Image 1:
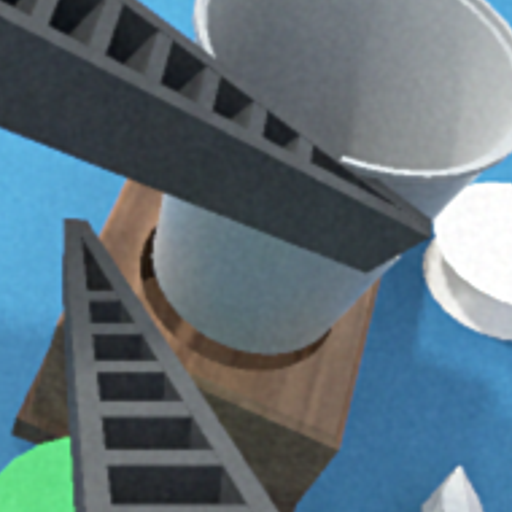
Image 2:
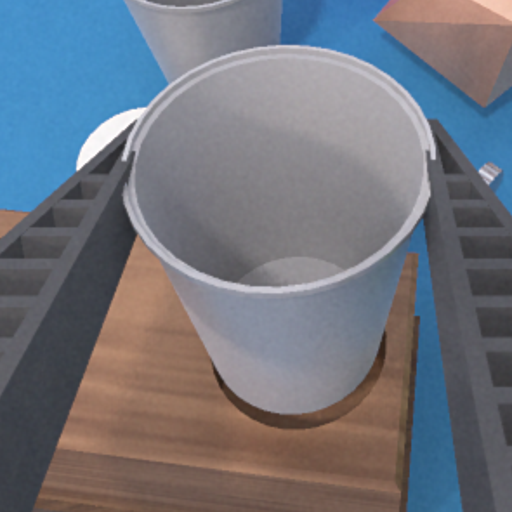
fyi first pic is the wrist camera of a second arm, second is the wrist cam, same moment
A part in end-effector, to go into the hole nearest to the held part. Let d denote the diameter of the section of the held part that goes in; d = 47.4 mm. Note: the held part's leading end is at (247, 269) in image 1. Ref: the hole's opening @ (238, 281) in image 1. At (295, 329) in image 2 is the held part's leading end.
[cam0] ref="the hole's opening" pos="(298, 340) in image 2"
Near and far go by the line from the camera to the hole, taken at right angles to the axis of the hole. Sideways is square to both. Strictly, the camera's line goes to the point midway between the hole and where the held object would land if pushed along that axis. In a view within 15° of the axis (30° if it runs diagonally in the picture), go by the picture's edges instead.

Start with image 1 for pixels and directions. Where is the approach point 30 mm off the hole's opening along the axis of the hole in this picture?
(275, 208)
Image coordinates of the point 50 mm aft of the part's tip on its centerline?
(316, 135)
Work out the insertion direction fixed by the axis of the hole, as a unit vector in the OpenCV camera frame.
[-0.14, 0.66, 0.74]
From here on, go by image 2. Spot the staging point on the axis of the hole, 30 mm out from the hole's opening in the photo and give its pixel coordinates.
(293, 285)
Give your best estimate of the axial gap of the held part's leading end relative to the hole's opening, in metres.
0.0050 m
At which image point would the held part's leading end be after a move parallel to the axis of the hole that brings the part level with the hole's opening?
(296, 337)
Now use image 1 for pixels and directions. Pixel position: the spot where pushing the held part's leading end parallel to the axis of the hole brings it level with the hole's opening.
(241, 280)
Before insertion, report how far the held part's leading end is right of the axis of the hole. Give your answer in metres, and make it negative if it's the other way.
+0.0006
